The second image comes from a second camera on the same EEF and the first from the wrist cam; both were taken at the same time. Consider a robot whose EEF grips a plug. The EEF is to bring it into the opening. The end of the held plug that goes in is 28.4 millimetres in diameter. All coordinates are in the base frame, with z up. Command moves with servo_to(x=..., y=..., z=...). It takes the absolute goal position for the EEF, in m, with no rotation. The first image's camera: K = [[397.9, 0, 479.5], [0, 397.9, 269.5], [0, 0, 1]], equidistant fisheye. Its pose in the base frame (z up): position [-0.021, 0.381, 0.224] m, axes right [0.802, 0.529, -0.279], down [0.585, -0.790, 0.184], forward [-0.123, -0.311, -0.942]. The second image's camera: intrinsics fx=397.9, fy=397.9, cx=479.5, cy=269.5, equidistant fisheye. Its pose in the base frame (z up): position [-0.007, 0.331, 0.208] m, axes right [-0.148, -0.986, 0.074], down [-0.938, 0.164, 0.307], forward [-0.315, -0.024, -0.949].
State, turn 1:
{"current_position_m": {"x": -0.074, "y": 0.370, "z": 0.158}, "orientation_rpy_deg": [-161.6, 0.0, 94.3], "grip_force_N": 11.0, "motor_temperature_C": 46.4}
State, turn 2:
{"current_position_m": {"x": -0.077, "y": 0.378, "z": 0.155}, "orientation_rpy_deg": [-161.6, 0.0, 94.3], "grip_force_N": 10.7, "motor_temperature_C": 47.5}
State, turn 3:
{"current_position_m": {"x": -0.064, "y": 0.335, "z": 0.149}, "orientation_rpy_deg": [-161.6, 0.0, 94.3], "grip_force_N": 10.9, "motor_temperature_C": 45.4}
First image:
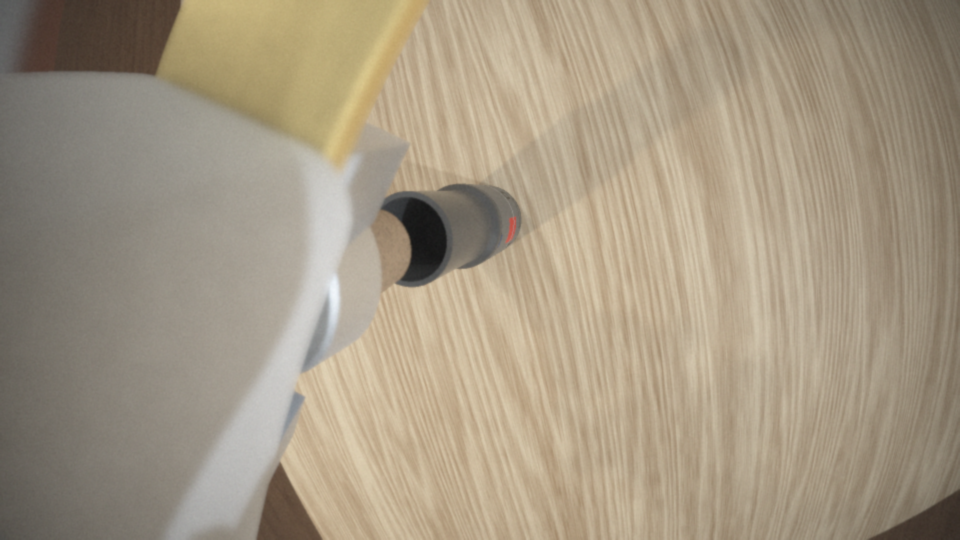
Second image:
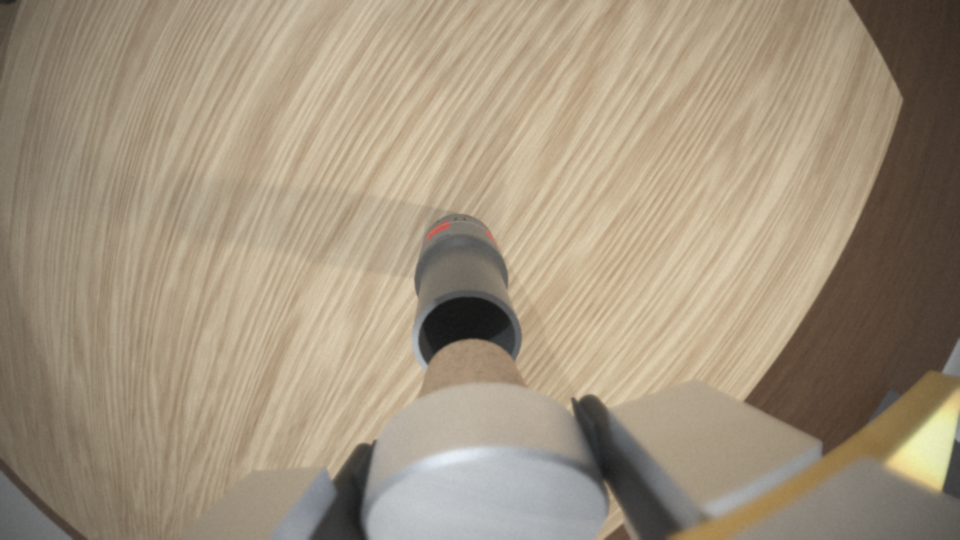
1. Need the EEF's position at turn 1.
{"x": -0.074, "y": 0.370, "z": 0.158}

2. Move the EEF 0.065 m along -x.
servo_to(x=-0.129, y=0.335, z=0.149)

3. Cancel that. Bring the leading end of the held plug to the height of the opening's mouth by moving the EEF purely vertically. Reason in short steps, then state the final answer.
Now at {"x": -0.064, "y": 0.335, "z": 0.149}
Move by {"x": 0.000, "y": 0.000, "z": -0.021}
x: -0.064 + 0.000 = -0.064
y: 0.335 + 0.000 = 0.335
z: 0.149 - 0.021 = 0.128
=> servo_to(x=-0.064, y=0.335, z=0.128)
